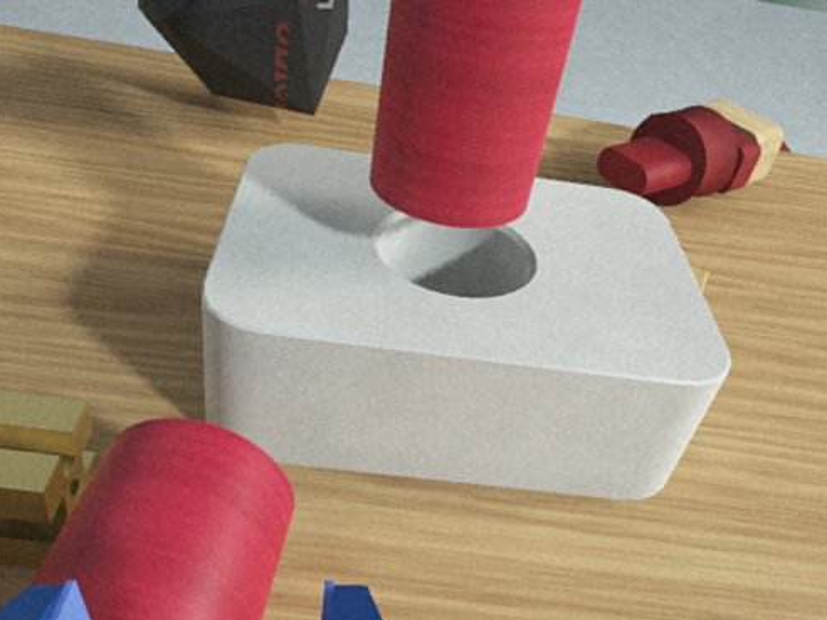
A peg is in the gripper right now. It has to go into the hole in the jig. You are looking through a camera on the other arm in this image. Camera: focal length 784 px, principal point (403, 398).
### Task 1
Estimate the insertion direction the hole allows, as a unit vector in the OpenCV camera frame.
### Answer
[-0.15, 0.73, 0.67]
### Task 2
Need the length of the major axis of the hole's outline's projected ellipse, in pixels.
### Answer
154
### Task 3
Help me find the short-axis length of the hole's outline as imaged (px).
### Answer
81
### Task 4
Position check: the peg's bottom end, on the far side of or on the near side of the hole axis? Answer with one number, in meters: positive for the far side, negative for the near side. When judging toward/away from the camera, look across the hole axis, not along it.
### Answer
+0.0004
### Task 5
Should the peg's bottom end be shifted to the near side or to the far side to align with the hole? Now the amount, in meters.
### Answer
0.0004 m to the near side
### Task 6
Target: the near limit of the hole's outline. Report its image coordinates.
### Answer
(447, 291)
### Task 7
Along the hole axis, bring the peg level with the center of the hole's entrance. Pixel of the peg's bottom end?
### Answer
(437, 243)
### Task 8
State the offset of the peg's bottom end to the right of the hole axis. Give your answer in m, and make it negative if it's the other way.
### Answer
-0.0039
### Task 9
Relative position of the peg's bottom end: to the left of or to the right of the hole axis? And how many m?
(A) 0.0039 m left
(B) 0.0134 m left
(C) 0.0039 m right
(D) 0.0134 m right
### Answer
A
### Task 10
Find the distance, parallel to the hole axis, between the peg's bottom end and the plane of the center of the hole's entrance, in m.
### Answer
0.0124 m
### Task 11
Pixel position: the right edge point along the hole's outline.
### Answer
(531, 264)
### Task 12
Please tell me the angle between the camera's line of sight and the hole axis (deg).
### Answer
59
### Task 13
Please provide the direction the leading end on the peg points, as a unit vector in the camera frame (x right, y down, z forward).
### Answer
[-0.14, 0.75, 0.64]
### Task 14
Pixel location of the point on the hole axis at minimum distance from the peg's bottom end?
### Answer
(468, 193)
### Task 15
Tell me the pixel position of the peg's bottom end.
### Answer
(448, 188)
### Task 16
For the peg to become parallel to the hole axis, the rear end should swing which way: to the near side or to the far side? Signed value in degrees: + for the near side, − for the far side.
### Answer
+2
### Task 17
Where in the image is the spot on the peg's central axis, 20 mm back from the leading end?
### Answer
(469, 84)
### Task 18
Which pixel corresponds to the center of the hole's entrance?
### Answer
(455, 248)
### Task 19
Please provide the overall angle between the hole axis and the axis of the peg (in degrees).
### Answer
2
